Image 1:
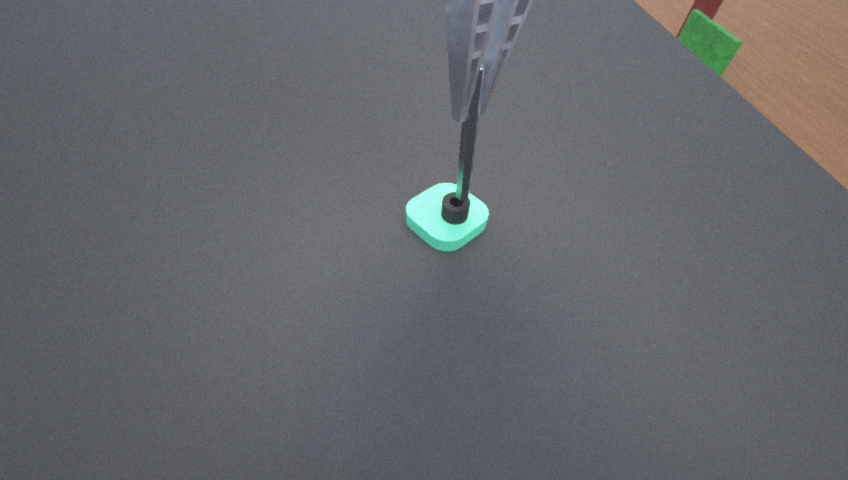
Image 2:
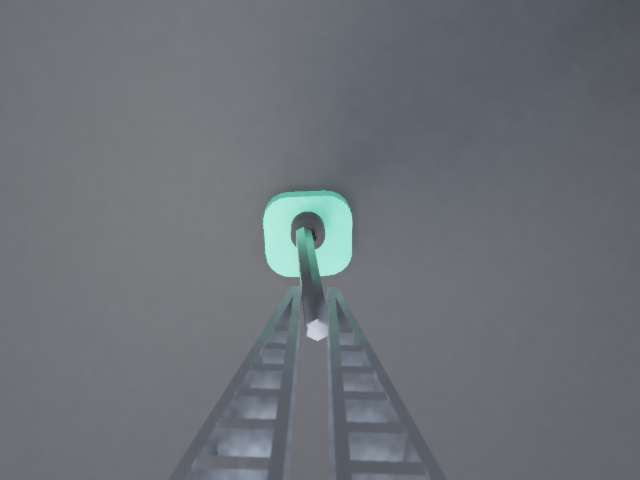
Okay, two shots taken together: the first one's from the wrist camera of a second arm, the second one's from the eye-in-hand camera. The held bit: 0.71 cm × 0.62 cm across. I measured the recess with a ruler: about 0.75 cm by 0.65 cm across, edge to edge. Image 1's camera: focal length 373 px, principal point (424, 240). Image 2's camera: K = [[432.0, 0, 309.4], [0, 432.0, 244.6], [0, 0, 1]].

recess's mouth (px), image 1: (456, 201)
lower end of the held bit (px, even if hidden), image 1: (462, 196)
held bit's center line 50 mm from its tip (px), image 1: (471, 105)
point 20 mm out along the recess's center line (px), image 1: (460, 170)
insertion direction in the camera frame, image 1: [-0.04, 0.65, 0.76]
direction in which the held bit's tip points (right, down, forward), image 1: [0.01, 0.64, 0.77]
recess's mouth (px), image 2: (308, 235)
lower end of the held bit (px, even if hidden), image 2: (303, 234)
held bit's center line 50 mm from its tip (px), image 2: (313, 299)
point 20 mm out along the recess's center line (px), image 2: (309, 255)
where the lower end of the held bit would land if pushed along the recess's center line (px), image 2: (303, 231)
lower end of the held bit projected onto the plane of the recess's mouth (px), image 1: (461, 201)
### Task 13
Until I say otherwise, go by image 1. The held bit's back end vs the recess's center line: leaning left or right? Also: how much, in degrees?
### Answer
left, 2°
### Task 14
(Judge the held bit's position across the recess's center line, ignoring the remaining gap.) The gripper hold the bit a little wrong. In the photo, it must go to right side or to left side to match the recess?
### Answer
Left side
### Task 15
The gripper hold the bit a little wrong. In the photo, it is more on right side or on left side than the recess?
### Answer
Right side
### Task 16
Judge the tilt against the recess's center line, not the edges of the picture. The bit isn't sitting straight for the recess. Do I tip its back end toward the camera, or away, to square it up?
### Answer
Away
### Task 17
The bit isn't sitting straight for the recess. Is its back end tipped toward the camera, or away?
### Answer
Toward
